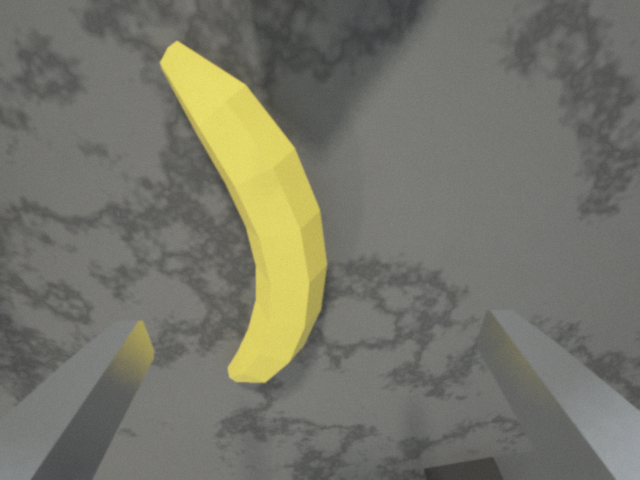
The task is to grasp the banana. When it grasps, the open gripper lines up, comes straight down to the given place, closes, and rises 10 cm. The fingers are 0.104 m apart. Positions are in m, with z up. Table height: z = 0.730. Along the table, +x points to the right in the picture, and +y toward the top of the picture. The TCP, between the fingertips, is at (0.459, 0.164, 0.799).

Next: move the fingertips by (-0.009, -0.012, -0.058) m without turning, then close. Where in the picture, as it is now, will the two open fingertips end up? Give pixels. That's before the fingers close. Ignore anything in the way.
(188, 264) and (401, 258)

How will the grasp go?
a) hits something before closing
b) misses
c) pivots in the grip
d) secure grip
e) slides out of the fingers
d

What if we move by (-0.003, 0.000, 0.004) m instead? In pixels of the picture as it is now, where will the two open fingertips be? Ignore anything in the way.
(132, 346) and (477, 335)

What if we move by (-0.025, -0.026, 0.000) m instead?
(96, 391) and (394, 381)

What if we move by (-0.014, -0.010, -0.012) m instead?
(132, 331) and (421, 323)

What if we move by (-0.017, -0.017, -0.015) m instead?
(132, 340) and (407, 332)
